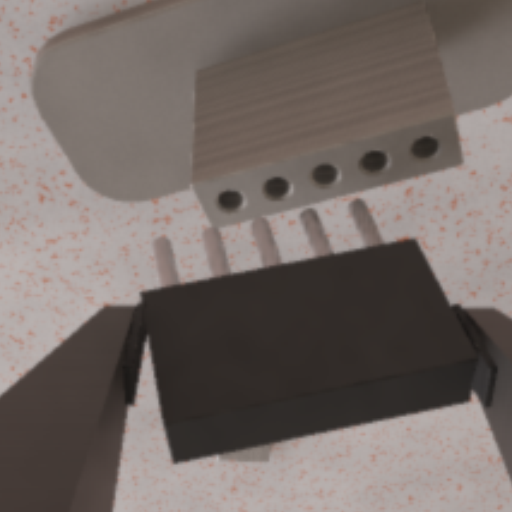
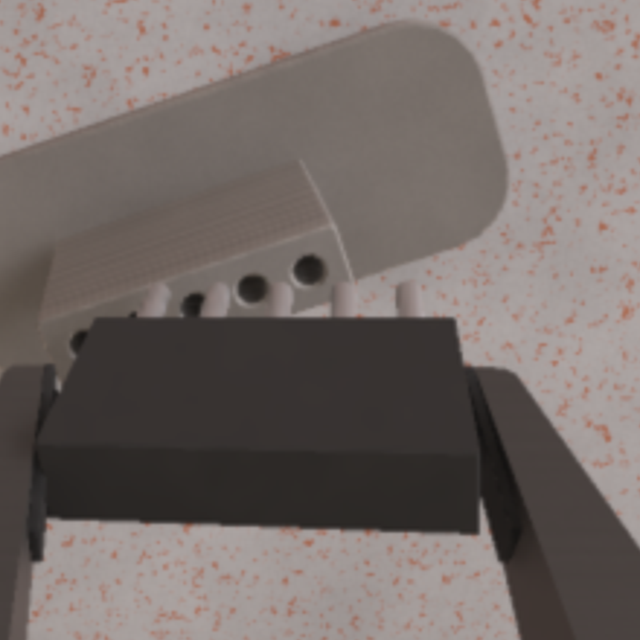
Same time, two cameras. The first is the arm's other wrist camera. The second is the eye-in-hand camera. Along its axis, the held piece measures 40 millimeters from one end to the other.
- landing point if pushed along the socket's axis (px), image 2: [275, 274]
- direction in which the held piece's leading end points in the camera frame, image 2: [0.17, -0.31, 0.93]
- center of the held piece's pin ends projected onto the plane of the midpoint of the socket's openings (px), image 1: [258, 199]
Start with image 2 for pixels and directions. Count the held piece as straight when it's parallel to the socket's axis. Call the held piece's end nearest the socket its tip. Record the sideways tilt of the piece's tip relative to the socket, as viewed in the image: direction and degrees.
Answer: Right, 11.2°
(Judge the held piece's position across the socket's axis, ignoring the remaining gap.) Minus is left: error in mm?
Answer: 11 mm
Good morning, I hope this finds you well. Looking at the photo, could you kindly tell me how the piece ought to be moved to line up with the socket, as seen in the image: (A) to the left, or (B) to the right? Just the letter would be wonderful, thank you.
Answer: A
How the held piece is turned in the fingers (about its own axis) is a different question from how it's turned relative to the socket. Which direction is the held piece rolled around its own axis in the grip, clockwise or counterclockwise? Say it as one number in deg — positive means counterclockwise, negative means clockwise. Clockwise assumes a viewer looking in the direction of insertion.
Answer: 6.1
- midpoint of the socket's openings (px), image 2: [196, 309]
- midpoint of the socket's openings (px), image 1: [325, 176]
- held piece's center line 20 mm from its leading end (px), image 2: [268, 375]
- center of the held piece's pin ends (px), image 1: [259, 225]
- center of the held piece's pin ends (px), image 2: [280, 292]
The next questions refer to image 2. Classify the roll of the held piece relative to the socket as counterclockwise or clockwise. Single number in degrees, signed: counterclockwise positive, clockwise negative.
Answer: -14.2
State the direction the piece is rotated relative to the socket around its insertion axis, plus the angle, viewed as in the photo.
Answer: clockwise, 14.2°
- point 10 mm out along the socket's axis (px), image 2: [199, 341]
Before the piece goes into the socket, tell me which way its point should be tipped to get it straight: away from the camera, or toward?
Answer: Away
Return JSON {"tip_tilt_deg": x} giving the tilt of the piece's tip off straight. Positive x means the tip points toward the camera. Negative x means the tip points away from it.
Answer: {"tip_tilt_deg": 2.2}
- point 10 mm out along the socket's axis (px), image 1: [330, 218]
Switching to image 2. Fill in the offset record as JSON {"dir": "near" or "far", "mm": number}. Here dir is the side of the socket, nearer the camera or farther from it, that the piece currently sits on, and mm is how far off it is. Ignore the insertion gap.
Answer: {"dir": "near", "mm": 3}
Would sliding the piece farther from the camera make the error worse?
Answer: No
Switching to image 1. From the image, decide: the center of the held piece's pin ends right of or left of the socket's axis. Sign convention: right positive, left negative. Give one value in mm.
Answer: -11
